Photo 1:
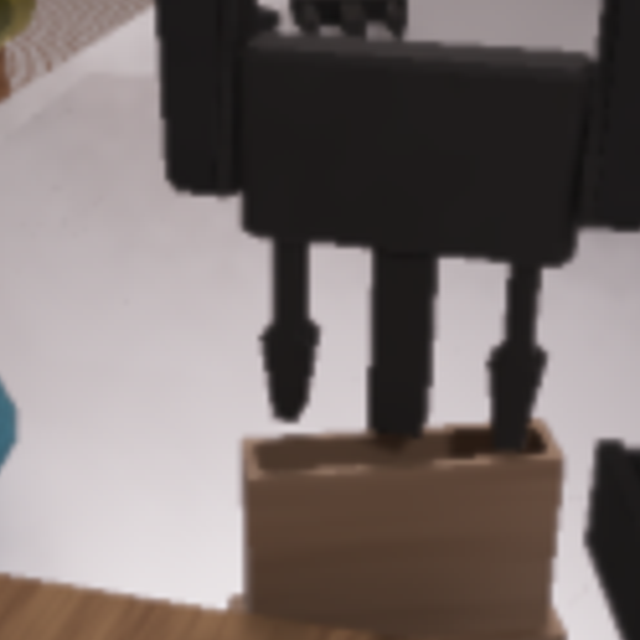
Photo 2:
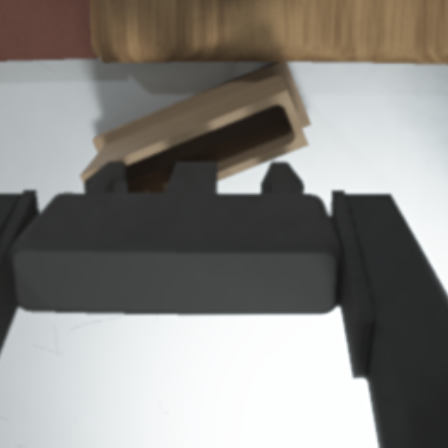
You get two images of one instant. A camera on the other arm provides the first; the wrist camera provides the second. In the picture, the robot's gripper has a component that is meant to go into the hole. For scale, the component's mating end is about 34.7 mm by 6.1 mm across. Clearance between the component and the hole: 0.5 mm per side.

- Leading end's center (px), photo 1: (398, 424)
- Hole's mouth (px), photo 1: (400, 447)
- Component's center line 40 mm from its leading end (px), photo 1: (412, 108)
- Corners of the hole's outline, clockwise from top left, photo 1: (252, 442), (535, 424), (551, 452), (258, 472)
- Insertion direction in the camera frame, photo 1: [0.01, 0.87, 0.49]
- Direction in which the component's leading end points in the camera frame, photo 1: [0.01, 0.87, 0.49]
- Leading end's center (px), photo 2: (197, 178)
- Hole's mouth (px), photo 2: (192, 160)
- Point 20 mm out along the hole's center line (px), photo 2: (184, 191)
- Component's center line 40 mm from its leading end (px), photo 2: (177, 262)
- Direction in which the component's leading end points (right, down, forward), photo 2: [0.01, -0.26, 0.96]
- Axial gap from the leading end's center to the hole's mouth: 1.5 mm
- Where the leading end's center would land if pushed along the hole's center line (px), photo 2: (198, 176)
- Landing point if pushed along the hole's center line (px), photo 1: (397, 435)

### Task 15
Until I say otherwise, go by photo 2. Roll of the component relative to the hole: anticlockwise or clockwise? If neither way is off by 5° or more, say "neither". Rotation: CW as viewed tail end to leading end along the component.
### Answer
Clockwise

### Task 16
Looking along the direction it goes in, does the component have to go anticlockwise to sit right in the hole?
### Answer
Yes

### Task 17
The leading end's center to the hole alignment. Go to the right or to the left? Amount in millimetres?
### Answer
Left, 0.9 mm

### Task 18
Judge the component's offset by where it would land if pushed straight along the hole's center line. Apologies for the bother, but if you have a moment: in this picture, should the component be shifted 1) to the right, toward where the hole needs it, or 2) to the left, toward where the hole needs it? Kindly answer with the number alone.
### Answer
2

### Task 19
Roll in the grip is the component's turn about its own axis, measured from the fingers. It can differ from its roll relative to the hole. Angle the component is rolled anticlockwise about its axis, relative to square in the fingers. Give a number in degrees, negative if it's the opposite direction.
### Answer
0.0

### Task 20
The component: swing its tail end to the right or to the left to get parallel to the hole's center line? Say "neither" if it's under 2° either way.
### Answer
neither

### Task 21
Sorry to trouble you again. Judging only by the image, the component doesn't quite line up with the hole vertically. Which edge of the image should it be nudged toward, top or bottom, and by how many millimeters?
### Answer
Top, 2.8 mm

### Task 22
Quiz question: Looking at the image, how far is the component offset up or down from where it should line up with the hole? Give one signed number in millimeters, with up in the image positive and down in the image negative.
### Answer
-2.8 mm
